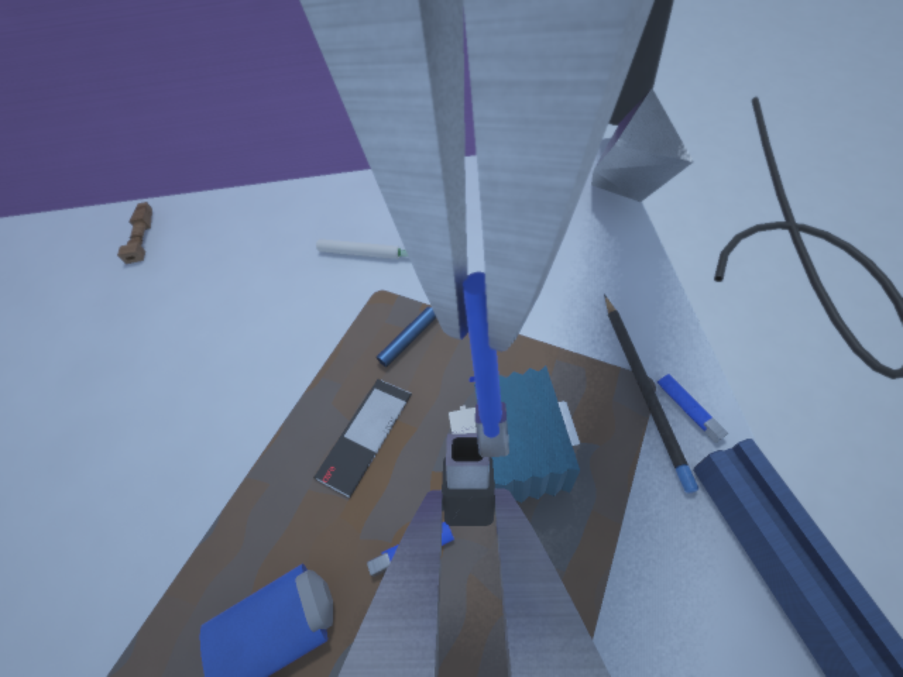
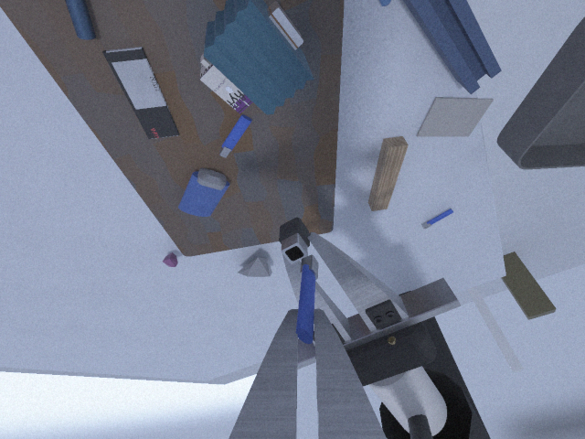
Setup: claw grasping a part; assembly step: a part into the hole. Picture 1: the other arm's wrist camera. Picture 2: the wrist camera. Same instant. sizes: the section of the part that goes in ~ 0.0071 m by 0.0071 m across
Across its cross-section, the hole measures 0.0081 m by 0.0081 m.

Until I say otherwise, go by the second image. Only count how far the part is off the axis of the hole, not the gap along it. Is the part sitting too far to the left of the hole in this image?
No
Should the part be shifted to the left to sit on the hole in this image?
Yes
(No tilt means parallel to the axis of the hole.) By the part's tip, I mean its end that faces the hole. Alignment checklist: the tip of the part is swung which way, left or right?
right
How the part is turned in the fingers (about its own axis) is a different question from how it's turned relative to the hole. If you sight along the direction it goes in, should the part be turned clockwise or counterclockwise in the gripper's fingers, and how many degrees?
Clockwise, 28 degrees
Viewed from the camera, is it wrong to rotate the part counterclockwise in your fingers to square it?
Yes
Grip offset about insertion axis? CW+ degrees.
-28°
